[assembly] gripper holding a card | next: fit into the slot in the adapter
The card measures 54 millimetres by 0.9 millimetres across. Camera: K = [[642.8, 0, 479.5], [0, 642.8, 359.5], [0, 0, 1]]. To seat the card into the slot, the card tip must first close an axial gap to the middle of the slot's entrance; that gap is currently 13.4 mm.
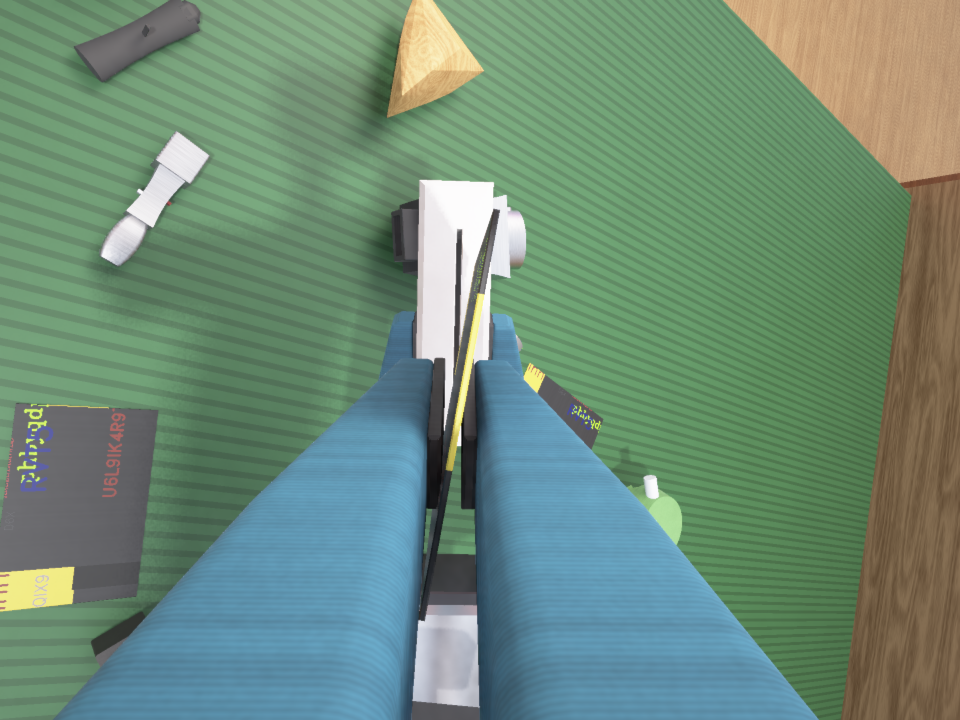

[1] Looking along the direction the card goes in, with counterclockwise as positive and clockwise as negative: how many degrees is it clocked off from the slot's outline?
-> -9°
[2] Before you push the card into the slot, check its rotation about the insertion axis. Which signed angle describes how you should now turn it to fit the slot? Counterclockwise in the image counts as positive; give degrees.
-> +9°
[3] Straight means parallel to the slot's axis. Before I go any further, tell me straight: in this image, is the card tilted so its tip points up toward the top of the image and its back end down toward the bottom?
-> No
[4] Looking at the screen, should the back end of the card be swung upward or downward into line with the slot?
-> downward
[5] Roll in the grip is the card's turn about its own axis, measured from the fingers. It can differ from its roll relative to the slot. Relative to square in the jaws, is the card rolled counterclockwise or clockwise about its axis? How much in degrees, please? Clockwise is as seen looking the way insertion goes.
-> clockwise, 9 deg
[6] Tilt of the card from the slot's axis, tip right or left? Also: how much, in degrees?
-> 0 deg
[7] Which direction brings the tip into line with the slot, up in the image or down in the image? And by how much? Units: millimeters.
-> up, 10.0 mm
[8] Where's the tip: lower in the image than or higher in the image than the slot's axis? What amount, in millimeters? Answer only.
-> lower, 10.0 mm
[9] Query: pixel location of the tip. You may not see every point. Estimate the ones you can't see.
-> (457, 368)
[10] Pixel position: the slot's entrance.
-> (457, 327)
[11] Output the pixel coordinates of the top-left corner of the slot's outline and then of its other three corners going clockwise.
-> (456, 231), (462, 231), (457, 421), (451, 421)
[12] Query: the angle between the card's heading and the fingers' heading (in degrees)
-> 20 deg
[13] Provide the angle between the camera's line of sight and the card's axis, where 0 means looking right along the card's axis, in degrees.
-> 4 deg
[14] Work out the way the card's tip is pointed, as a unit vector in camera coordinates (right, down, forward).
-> [-0.04, -0.06, 1.00]
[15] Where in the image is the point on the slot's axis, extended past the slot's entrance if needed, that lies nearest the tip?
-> (457, 330)
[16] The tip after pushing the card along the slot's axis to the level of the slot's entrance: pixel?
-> (457, 362)
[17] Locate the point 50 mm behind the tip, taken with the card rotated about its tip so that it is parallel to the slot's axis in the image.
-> (457, 398)
